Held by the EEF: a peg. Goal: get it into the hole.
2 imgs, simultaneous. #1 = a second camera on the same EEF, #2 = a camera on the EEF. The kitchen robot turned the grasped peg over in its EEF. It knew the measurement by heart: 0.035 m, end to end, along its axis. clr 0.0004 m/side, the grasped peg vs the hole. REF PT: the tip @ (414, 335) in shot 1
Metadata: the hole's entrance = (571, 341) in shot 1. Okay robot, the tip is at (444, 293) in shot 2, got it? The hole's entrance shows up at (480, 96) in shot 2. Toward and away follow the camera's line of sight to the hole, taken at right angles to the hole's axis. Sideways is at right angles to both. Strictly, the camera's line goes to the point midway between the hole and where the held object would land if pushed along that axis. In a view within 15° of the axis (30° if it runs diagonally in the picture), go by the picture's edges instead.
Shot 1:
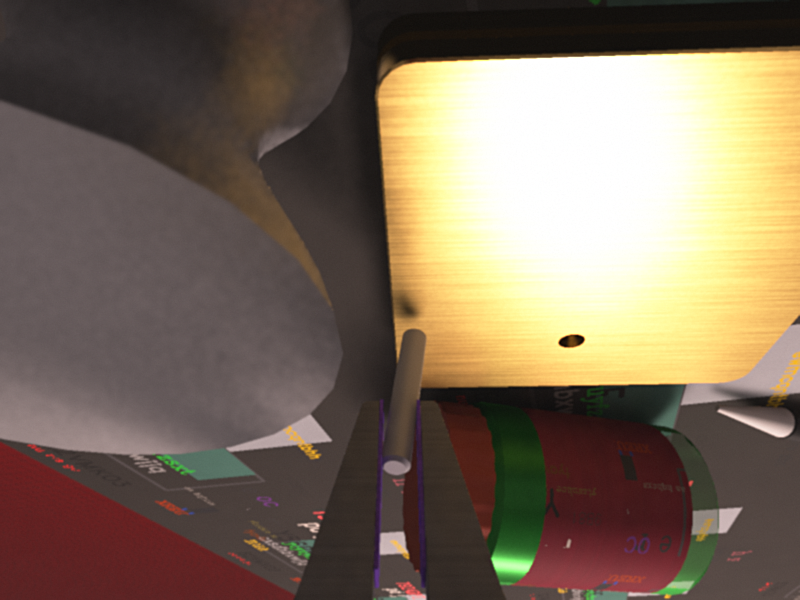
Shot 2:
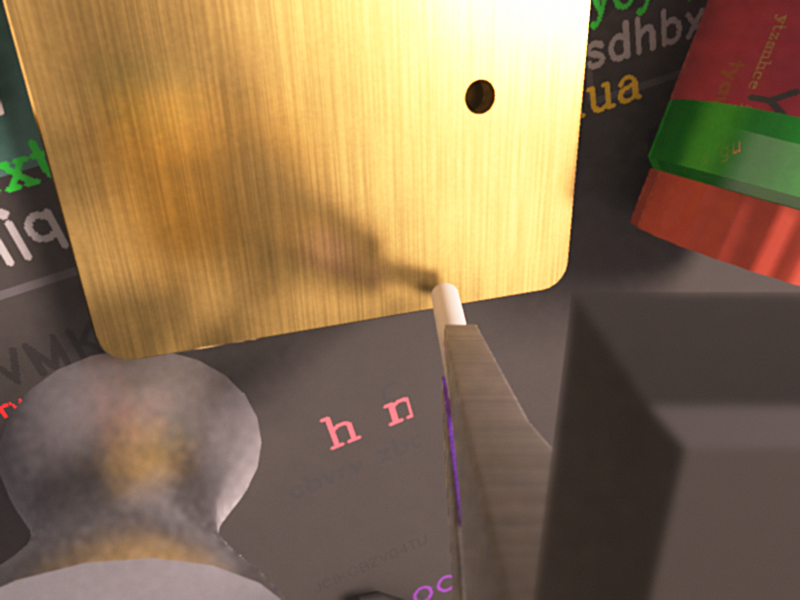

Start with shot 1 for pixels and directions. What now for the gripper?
Swing the peg's rear end 4° to the right and 16° away from the viewer, pivoting on its tip. Shift the peg 34.6 mm to the right and 13.8 mm away from the viewer. Then guide it straight in.
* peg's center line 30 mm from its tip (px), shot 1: (398, 445)
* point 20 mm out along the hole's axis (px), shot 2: (535, 108)
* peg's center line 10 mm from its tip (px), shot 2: (450, 320)
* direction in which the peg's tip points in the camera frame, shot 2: [-0.04, -0.51, 0.86]
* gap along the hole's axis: 3.1 mm
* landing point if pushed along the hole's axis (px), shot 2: (438, 287)
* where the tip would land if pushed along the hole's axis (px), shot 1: (414, 323)

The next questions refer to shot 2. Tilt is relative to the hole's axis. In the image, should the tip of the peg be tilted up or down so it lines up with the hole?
down
